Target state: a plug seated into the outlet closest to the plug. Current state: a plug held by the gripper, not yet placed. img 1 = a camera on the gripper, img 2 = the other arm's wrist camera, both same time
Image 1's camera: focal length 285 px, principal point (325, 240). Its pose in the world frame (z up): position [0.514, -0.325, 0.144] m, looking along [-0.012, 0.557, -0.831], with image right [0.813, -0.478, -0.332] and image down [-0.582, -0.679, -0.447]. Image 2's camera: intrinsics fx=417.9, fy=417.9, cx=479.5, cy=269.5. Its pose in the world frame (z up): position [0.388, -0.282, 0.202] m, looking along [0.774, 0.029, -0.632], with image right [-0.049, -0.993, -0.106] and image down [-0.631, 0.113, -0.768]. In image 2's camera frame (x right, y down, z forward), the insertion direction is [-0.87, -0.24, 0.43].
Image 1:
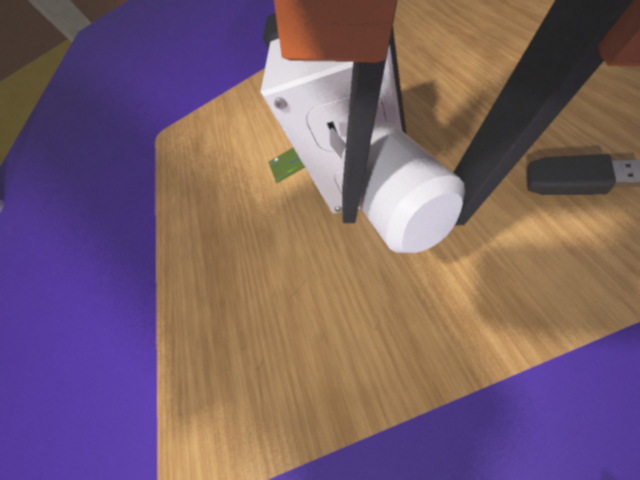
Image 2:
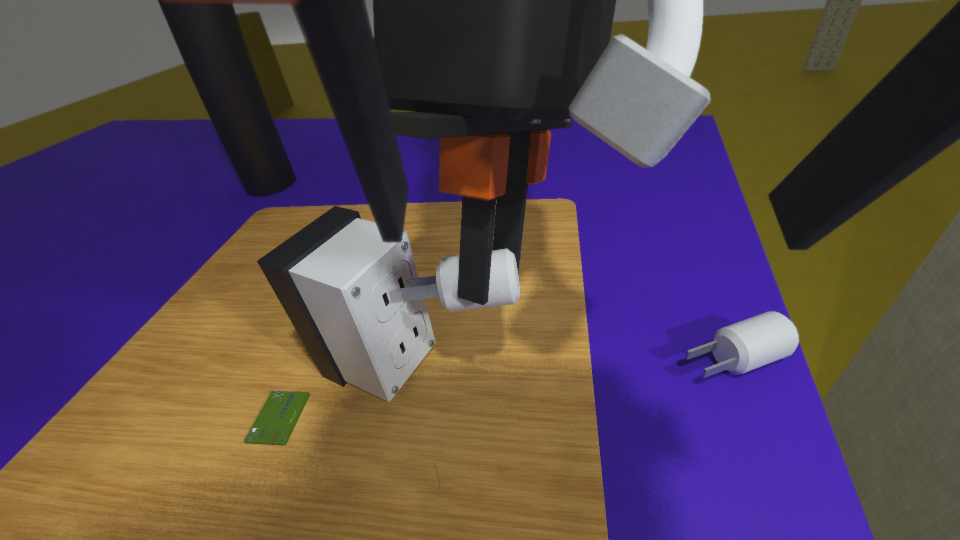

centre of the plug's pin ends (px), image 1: (346, 132)
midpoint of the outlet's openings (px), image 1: (347, 125)
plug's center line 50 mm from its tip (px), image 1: (419, 212)
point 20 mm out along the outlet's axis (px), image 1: (348, 162)
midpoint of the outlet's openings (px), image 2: (393, 291)
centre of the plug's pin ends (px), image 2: (405, 290)
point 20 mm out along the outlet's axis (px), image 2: (425, 301)
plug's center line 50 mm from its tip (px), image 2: (505, 277)
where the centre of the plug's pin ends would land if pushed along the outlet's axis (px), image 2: (392, 286)
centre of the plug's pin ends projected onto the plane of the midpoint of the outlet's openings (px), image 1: (345, 118)
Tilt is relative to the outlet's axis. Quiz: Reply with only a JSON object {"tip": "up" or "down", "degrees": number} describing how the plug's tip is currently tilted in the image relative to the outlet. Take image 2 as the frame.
{"tip": "down", "degrees": 24}
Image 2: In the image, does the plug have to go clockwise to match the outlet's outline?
No.
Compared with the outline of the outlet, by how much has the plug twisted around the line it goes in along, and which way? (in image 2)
Clockwise, 20°.
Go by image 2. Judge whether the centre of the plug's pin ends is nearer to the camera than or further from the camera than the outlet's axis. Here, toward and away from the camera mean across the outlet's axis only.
nearer
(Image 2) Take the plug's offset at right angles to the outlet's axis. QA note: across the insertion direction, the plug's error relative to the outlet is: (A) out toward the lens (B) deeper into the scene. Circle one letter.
A
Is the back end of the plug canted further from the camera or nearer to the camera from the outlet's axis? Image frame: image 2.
further
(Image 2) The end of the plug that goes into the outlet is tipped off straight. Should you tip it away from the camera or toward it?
away
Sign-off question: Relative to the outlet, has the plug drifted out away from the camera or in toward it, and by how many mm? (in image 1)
In toward the camera, 3.3 mm
